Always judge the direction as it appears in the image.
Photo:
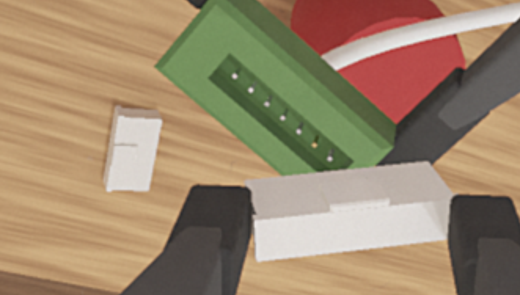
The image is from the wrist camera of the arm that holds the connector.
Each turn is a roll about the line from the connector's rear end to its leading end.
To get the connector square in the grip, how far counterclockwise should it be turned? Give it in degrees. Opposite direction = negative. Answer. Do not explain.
-2
